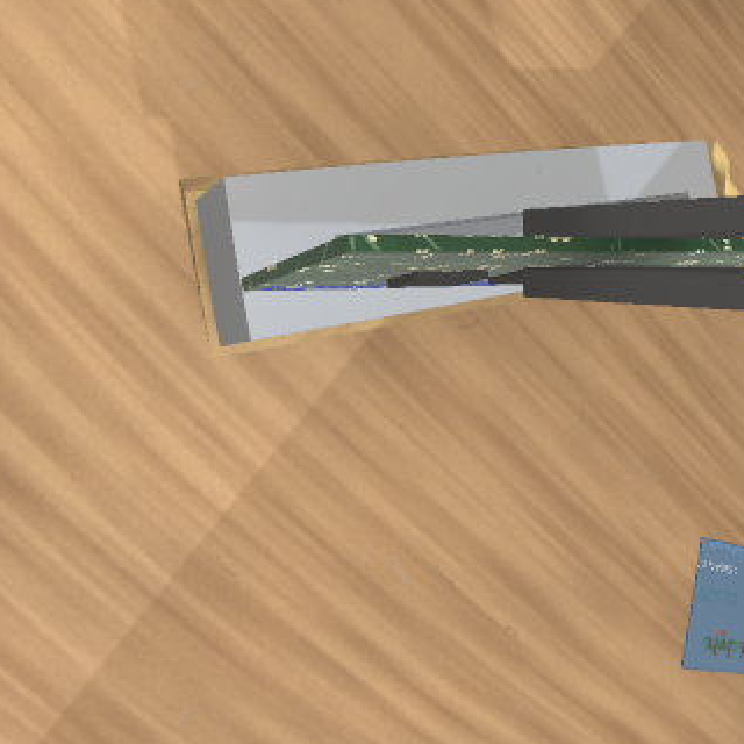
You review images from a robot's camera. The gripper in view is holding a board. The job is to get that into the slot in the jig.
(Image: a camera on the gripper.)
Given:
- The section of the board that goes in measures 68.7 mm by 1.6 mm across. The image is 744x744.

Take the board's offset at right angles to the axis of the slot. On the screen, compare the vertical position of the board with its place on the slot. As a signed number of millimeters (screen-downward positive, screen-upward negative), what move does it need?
-6.3 mm

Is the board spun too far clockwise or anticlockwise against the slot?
clockwise

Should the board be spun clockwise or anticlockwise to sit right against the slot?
anticlockwise

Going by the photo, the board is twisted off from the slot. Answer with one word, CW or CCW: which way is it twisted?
CW

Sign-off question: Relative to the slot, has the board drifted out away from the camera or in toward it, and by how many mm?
In toward the camera, 19.2 mm

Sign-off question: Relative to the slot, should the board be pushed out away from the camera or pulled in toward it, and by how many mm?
Out away from the camera, 19.2 mm
